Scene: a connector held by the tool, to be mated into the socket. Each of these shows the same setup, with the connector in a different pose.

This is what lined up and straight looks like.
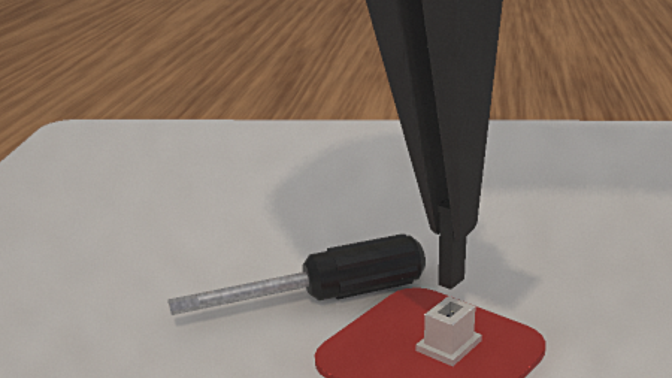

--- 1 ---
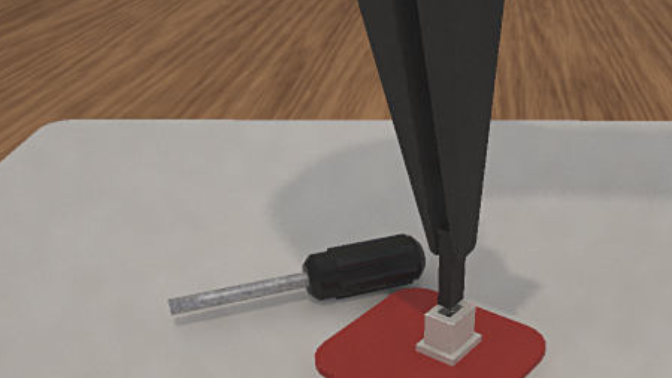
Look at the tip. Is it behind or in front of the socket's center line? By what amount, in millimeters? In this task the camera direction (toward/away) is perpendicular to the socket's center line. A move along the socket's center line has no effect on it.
0 mm
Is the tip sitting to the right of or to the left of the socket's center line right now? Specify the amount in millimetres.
0 mm
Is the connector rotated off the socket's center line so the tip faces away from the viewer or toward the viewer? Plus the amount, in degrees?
0 degrees
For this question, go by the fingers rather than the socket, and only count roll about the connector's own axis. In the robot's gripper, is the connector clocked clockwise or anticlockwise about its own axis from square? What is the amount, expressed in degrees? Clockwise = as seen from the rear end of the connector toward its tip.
0 degrees
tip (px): (450, 302)
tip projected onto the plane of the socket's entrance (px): (450, 309)

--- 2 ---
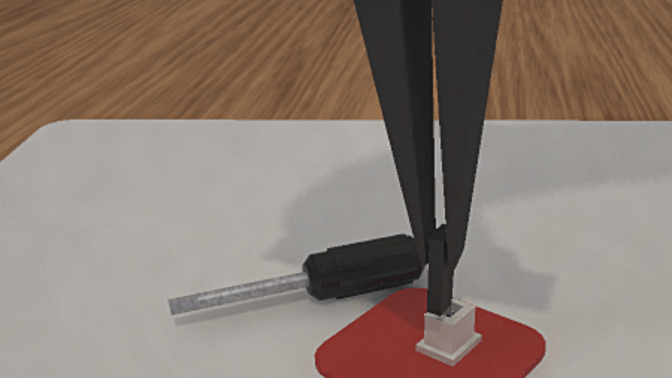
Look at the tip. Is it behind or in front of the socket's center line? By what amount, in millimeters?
6 mm in front
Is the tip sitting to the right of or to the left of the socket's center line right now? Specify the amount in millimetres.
4 mm left
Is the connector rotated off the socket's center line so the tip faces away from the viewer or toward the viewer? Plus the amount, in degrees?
4 degrees away
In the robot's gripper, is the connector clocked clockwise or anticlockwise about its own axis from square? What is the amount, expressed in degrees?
10 degrees clockwise
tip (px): (439, 308)
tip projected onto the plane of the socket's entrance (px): (438, 318)

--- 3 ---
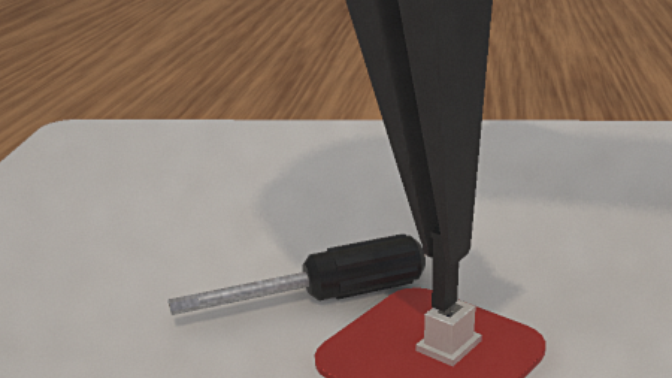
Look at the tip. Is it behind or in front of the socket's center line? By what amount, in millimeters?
2 mm behind
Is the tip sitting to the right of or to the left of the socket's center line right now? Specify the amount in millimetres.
2 mm left
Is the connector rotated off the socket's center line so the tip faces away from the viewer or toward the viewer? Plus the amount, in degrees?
0 degrees
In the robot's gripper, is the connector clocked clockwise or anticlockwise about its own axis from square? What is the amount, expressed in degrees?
6 degrees anticlockwise
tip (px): (444, 304)
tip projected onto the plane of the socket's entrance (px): (444, 306)

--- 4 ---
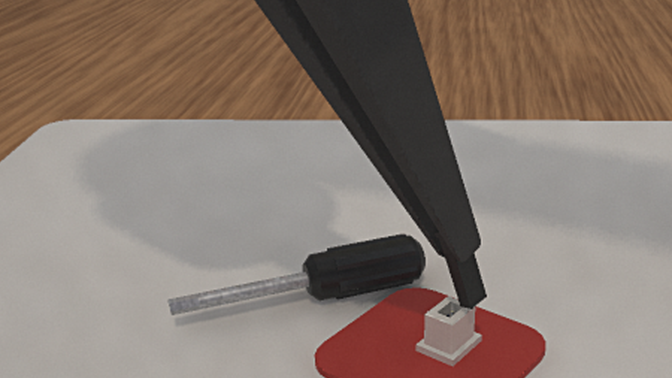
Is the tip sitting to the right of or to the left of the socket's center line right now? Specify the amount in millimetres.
8 mm right
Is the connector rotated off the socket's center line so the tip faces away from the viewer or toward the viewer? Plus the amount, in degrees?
3 degrees toward
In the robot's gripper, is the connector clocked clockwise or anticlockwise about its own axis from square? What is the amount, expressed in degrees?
4 degrees anticlockwise
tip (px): (473, 302)
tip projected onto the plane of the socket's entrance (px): (473, 310)

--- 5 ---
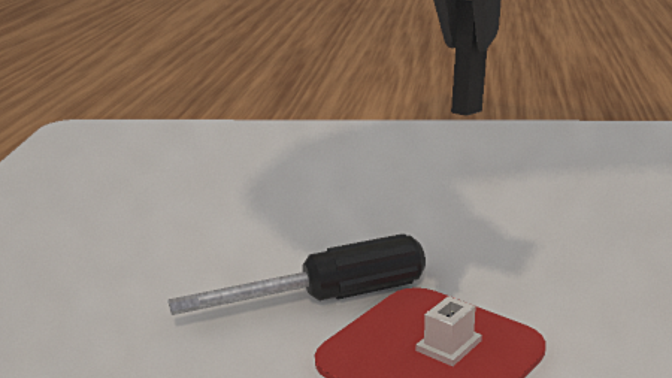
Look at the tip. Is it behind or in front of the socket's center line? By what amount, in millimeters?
5 mm in front
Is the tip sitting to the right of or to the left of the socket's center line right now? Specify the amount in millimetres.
2 mm right
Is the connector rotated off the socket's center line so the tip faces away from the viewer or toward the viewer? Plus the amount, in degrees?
7 degrees toward
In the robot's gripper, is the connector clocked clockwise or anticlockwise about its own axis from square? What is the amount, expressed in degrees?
9 degrees clockwise
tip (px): (466, 112)
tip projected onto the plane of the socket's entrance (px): (457, 318)
